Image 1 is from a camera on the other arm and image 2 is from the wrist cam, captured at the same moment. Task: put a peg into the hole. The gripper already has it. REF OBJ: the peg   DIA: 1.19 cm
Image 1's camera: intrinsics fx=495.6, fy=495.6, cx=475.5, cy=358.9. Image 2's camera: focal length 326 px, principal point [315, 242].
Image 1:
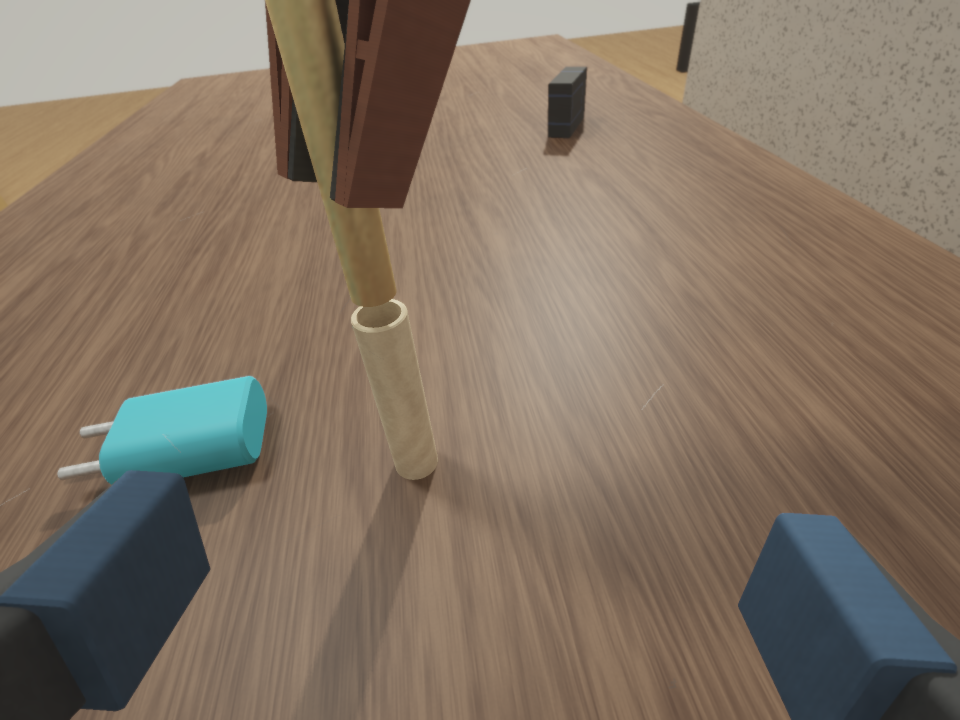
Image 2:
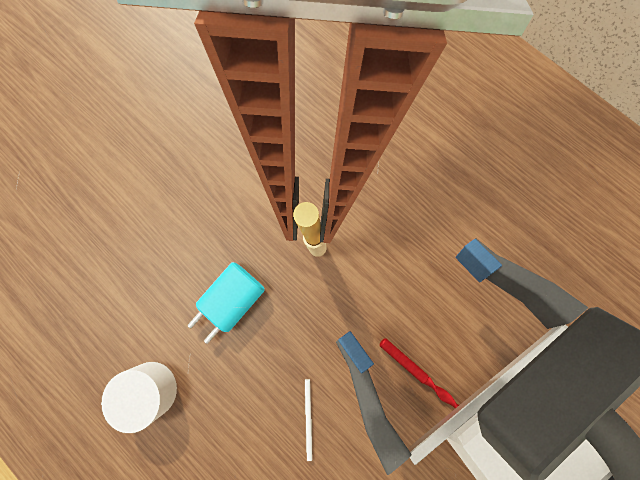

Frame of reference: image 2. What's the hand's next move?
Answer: It's lined up and straight, so slide it straight in.
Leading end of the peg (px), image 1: [373, 293]
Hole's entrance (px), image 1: [378, 313]
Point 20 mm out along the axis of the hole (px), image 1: [361, 246]
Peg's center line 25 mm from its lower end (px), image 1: [350, 201]
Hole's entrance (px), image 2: [313, 237]
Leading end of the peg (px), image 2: [313, 235]
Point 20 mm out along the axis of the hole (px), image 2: [312, 232]
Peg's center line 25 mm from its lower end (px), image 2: [311, 228]
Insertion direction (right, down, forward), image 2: [0.05, 0.13, 0.99]
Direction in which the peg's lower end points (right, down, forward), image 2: [0.05, 0.14, 0.99]
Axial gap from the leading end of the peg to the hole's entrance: 6.4 mm
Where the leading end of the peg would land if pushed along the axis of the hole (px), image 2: [313, 237]
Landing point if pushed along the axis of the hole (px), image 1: [378, 313]
